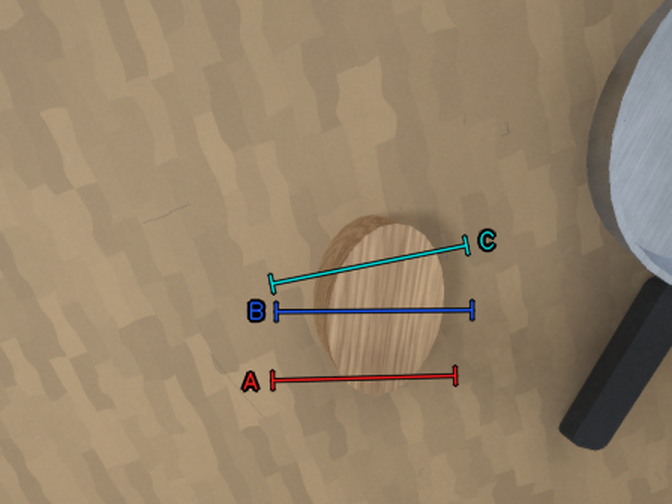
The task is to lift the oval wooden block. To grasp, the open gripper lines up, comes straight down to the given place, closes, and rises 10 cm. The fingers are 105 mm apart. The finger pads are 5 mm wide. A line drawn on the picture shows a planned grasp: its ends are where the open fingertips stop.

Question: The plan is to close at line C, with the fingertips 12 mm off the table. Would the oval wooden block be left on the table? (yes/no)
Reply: no
